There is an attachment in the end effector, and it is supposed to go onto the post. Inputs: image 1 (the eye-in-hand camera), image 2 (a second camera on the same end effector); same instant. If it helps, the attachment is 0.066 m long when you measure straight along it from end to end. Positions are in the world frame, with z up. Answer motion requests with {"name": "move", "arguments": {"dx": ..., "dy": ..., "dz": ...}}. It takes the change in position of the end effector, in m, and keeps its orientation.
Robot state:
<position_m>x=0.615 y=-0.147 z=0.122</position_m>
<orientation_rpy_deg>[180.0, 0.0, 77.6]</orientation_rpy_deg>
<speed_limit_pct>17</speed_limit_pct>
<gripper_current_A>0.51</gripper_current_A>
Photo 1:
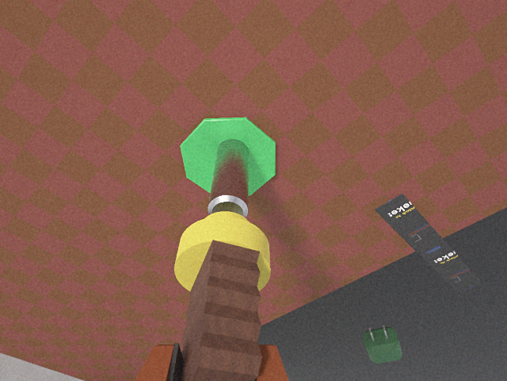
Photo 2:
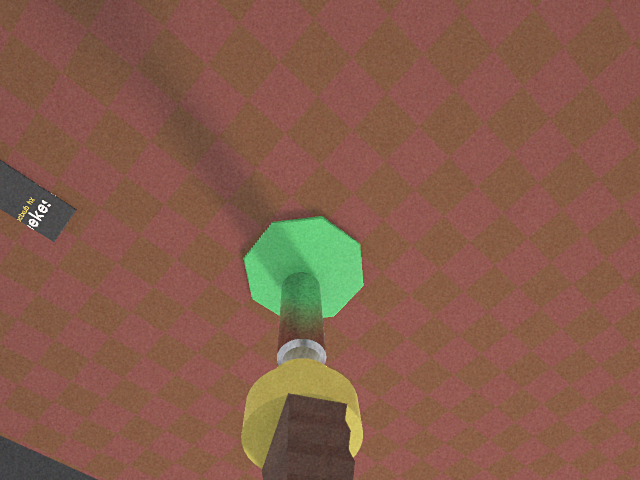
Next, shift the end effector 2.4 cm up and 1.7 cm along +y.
{"name": "move", "arguments": {"dx": 0.000, "dy": 0.017, "dz": 0.024}}
